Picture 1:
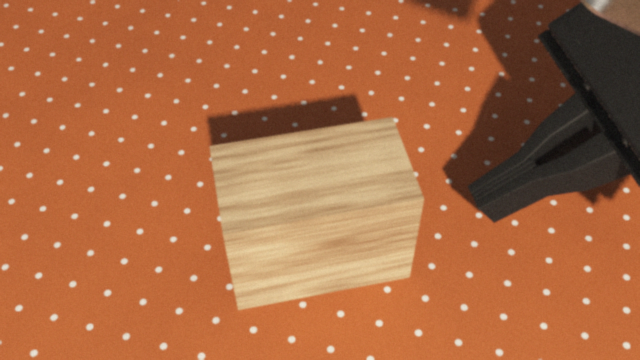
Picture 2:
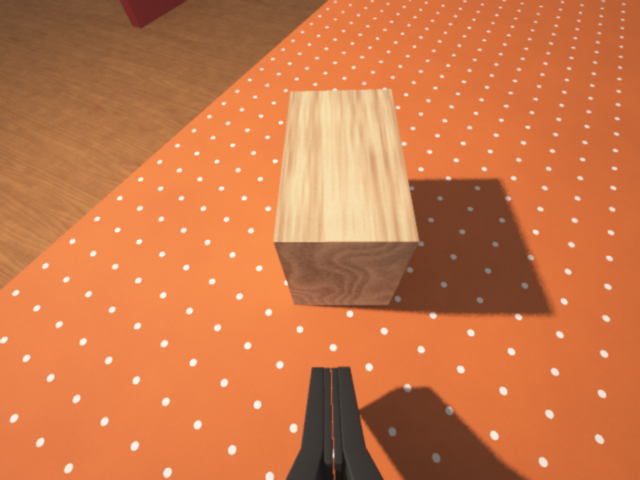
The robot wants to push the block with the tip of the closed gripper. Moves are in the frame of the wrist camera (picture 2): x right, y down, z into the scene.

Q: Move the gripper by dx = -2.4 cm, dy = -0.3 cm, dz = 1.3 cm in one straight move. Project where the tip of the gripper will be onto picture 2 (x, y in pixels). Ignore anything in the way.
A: (273, 364)

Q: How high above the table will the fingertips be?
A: 1.4 cm

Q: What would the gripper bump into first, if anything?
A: Nothing

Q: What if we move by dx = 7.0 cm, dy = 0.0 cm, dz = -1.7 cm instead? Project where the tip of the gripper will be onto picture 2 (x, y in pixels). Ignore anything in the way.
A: (551, 411)

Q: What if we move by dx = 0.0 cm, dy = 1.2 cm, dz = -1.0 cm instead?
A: (332, 434)

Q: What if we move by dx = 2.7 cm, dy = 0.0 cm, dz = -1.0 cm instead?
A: (412, 400)
